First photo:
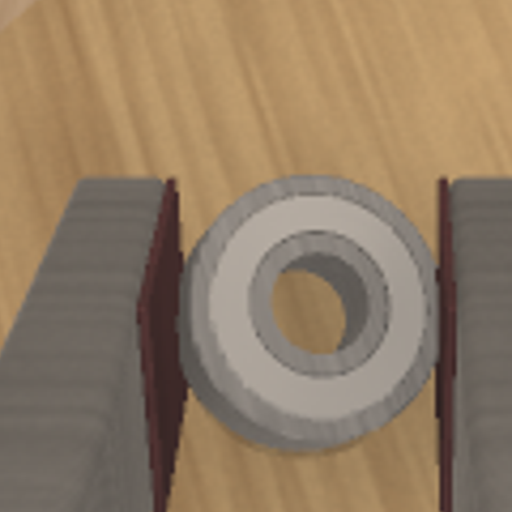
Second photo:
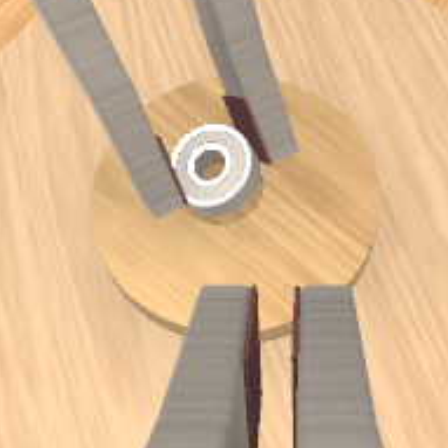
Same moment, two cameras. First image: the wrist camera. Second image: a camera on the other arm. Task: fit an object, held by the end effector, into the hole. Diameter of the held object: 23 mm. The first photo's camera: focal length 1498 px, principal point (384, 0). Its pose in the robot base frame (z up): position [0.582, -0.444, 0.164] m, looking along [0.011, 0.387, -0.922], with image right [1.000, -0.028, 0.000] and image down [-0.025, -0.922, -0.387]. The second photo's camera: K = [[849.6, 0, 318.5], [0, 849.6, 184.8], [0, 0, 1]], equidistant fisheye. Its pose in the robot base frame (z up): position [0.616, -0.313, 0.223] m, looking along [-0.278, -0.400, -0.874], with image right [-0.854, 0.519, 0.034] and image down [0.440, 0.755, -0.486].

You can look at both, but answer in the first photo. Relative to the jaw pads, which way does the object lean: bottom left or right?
Left
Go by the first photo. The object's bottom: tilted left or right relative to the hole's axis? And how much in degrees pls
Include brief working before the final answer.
Bottom at (298, 318)
10 mm back along its center line: (329, 296)
If it were straight, that would be at (292, 296)
The difference has a component of 36.5 px right
At about 11.87 px/mm, that's 36.5 / 11.87 = 3.1 mm
Its top leans asin(3.1 / 10) = 18° that way, so its bottom points left
So: 18 degrees left
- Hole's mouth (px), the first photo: (303, 330)
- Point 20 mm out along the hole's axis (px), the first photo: (290, 286)
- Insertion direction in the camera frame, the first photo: [0.00, 0.39, 0.92]
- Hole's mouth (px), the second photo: (220, 186)
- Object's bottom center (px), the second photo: (219, 174)
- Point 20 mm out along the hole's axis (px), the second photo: (215, 147)
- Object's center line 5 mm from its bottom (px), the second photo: (212, 167)
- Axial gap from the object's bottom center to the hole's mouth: 6.5 mm
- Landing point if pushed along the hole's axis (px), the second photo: (220, 186)
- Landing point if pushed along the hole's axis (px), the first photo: (302, 331)
